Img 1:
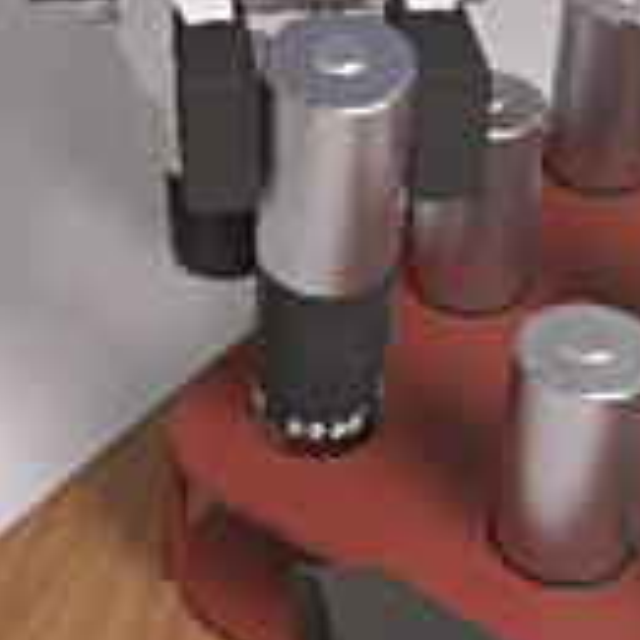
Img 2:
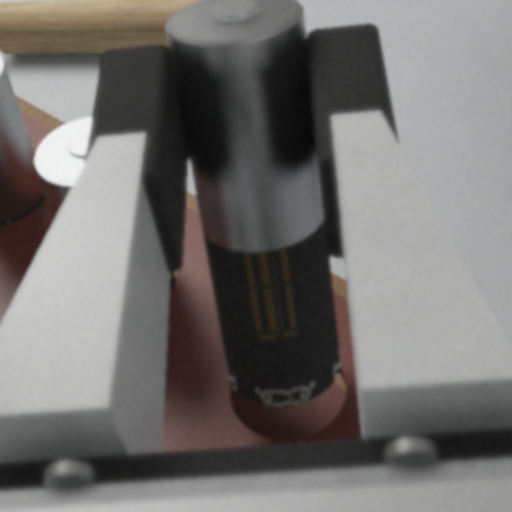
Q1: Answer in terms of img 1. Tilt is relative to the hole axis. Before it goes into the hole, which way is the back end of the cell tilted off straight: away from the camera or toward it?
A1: The back end is tilted 10° toward the camera.

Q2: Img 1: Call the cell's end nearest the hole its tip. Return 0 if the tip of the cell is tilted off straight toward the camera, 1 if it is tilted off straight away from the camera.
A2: 1

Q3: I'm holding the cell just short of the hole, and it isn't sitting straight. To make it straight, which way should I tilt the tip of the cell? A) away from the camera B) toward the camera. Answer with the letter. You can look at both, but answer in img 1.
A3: B

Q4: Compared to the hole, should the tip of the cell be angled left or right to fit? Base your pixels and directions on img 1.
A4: Right.
